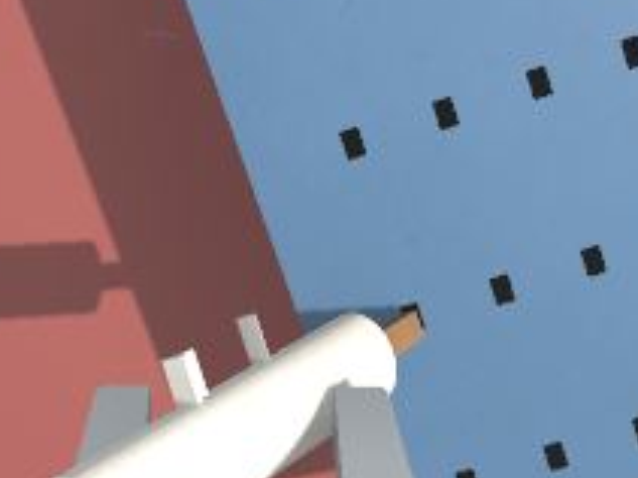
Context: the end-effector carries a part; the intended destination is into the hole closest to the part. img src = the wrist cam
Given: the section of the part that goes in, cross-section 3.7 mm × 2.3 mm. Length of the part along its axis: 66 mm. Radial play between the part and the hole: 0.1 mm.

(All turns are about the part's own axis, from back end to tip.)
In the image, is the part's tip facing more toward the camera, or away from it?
away

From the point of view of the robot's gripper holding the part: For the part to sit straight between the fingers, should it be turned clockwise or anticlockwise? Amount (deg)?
clockwise, 23°
